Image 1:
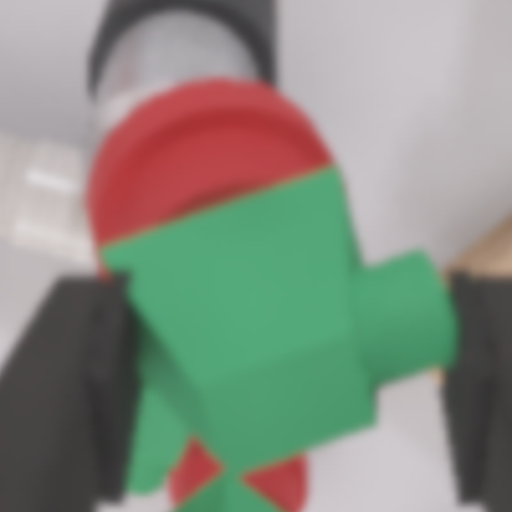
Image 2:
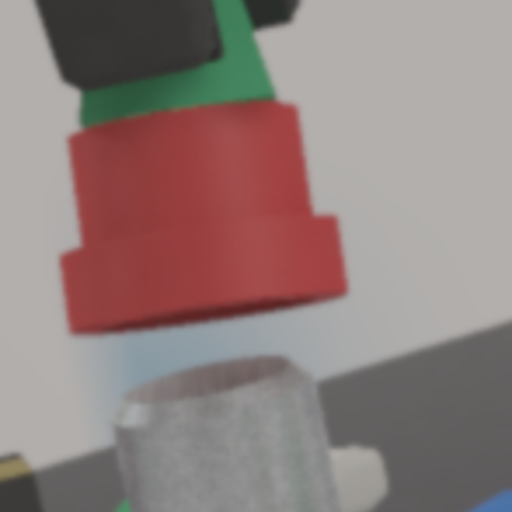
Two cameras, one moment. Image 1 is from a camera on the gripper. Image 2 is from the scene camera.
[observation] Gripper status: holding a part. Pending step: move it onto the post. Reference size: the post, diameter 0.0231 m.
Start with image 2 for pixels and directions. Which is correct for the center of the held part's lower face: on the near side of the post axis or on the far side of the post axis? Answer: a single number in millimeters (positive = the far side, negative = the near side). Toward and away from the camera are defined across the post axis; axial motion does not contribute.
5.9

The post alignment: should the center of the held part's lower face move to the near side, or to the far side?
Near side

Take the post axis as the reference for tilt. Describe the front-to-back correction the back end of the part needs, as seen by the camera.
Leaning toward the camera

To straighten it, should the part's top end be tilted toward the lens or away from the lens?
Toward the lens, 12 degrees.

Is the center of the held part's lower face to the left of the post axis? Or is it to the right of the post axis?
Right

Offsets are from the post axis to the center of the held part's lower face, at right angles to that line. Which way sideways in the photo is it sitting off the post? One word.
right

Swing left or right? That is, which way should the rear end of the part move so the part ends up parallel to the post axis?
Left

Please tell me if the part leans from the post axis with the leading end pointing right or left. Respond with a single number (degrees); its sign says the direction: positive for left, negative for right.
4
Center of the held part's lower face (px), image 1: (210,195)
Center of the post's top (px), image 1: (166,174)
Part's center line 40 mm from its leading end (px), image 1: (280,379)
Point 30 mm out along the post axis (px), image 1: (144,296)
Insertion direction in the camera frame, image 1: [0.02, -0.58, 0.82]
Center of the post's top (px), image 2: (207,379)
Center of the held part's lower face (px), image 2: (209,315)
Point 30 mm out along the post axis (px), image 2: (150,115)
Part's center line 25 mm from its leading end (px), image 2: (179,97)
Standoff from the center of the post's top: 6.0 mm
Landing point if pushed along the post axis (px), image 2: (220,366)
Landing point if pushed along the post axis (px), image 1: (212,173)

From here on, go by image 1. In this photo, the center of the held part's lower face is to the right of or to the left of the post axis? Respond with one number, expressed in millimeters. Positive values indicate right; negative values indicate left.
6.1

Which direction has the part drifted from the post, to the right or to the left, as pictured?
It has drifted to the right.
